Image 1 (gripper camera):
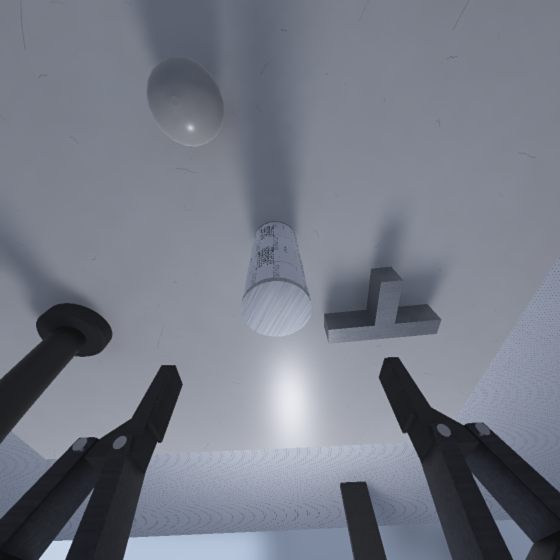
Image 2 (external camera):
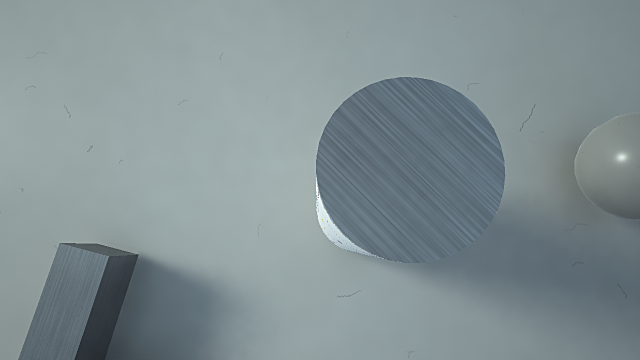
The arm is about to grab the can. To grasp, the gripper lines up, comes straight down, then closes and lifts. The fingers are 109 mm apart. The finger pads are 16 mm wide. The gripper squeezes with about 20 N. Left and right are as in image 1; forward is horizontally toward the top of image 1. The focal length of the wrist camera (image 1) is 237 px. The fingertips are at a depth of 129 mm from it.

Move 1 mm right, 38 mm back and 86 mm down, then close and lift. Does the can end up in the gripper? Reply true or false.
false
